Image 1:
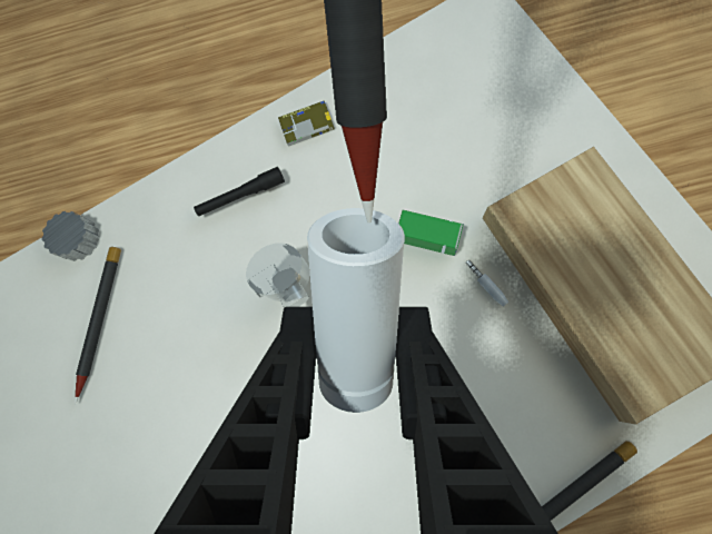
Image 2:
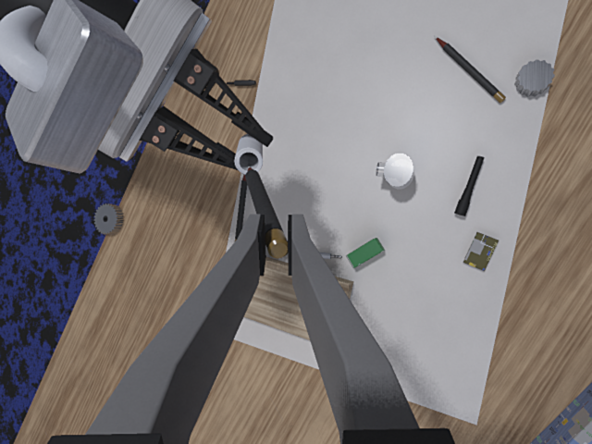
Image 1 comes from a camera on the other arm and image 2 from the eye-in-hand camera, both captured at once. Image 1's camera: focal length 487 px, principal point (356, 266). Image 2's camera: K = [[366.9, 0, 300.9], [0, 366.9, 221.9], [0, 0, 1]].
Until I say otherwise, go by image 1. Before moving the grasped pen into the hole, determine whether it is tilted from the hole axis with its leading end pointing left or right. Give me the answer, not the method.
Right
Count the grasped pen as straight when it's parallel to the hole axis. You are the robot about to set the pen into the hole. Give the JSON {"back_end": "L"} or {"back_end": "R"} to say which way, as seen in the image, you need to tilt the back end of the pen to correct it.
{"back_end": "R"}
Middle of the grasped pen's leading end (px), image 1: (369, 221)
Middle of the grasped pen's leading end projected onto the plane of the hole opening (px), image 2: (249, 166)
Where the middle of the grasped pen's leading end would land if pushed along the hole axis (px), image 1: (369, 227)
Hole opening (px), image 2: (248, 161)
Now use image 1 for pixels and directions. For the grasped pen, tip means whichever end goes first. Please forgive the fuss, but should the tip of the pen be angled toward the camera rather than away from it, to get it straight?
No
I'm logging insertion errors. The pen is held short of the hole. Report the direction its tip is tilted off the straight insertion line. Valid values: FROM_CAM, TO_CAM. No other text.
TO_CAM
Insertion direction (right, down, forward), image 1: [0.00, 0.77, 0.64]
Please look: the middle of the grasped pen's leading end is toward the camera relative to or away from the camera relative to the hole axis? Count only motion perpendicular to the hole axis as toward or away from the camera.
Away
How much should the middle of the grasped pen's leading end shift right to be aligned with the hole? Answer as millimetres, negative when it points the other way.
-2.5
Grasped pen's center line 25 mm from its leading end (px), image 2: (253, 179)
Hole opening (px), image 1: (355, 233)
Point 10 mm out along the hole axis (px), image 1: (355, 185)
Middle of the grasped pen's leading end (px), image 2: (249, 167)
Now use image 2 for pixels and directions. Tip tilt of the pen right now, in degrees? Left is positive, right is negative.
+8°
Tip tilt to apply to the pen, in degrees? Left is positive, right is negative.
-8°
